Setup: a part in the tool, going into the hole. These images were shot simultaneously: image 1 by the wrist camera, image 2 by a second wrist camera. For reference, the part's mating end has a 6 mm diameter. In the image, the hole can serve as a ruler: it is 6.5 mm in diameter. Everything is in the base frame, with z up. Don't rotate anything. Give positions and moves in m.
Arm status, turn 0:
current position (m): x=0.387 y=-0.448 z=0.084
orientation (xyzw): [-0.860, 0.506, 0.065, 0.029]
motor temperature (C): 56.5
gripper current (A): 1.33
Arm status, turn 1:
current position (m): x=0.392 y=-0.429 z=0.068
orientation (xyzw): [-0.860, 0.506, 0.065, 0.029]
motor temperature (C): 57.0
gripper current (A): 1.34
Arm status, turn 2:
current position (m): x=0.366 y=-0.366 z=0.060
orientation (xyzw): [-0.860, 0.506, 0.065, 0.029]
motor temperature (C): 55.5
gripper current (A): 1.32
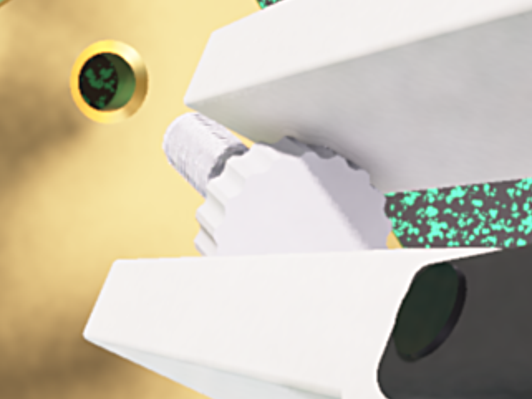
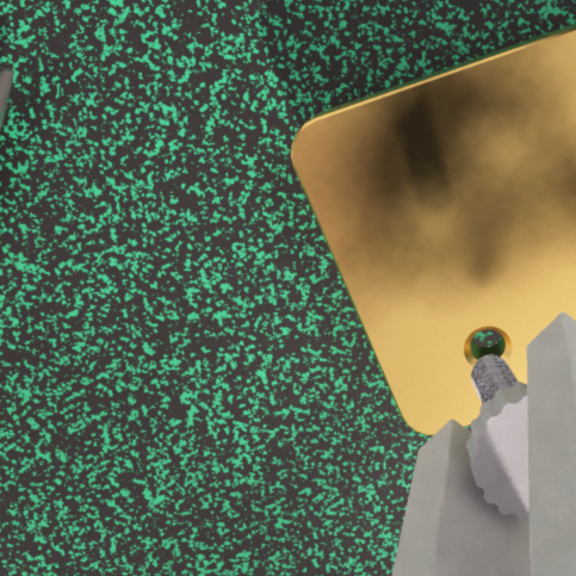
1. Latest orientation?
[-0.860, 0.506, 0.065, 0.029]
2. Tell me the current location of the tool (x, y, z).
x=0.366 y=-0.366 z=0.060
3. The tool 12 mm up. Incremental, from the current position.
x=0.000 y=0.000 z=0.012
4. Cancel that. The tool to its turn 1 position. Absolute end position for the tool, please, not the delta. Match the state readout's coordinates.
x=0.392 y=-0.429 z=0.068
